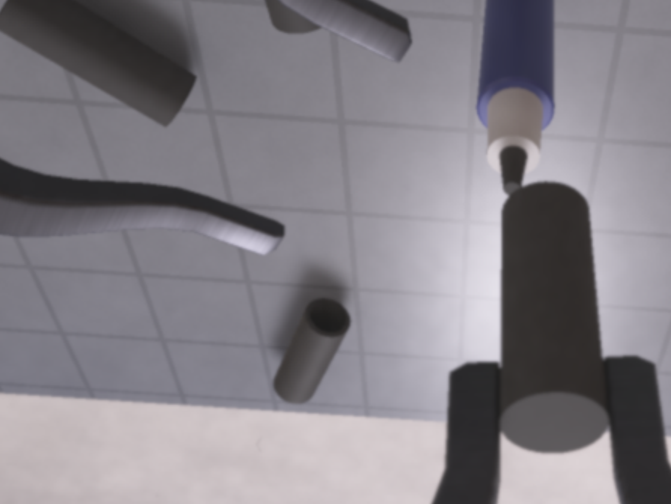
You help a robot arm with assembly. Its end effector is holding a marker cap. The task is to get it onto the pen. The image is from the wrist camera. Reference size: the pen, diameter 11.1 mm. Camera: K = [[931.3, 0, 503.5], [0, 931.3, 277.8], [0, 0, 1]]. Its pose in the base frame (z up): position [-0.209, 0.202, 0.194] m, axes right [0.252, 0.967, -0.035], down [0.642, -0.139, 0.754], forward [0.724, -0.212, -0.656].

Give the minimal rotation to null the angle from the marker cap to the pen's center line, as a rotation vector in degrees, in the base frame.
[2, 1, 0]
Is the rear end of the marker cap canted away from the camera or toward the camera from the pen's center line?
Toward
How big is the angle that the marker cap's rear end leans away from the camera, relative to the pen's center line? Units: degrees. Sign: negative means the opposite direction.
-2
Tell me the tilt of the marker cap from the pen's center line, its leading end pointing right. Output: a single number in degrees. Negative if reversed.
-2
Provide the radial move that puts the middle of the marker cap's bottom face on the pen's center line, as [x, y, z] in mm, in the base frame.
[1.4, -6.6, 0.0]
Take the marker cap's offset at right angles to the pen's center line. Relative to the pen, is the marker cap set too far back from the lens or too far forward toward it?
Too far forward toward the lens, 3.1 mm.
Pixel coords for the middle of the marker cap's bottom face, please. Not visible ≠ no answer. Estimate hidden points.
[545, 213]
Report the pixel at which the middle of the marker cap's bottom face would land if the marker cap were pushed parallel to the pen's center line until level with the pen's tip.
[545, 177]
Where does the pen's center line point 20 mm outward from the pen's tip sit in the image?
[508, 271]
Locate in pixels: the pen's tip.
[512, 189]
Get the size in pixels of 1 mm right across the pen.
5.5
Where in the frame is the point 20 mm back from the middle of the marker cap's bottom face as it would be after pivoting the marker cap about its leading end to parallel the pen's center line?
[544, 302]
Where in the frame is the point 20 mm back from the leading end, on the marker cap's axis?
[549, 300]
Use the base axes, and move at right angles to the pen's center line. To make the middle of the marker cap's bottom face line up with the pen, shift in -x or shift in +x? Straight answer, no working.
+x
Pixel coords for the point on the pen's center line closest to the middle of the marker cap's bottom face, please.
[510, 224]
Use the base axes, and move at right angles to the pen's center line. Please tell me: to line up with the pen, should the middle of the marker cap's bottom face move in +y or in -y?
-y
